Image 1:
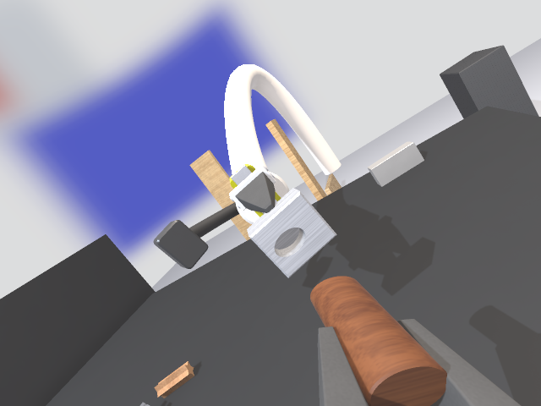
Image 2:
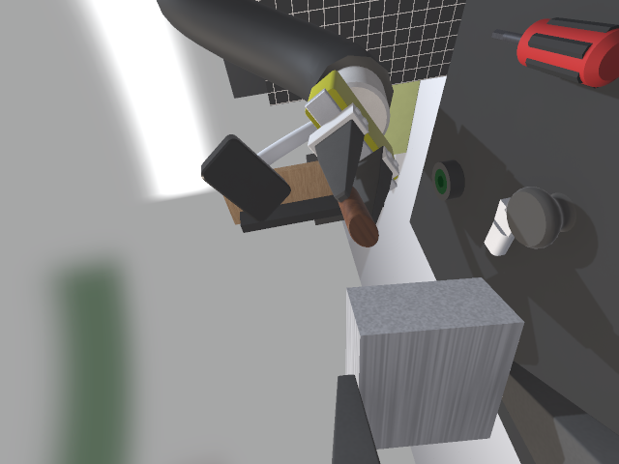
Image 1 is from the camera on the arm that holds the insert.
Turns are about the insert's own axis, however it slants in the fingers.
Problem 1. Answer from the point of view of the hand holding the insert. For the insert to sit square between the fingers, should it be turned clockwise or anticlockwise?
Clockwise
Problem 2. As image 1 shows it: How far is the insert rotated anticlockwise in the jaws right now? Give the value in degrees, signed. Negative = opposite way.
6
